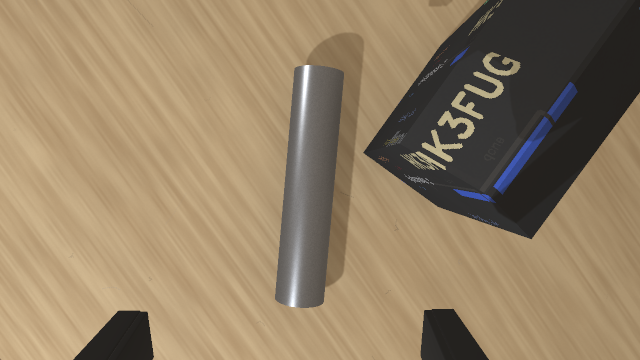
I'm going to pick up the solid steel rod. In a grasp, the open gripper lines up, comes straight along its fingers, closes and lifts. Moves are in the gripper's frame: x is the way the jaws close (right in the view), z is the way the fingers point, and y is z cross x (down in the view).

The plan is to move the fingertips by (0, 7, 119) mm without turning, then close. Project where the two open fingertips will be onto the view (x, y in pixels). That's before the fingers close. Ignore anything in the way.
(237, 200) and (366, 200)

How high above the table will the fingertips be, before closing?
37 mm

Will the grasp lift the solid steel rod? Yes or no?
No
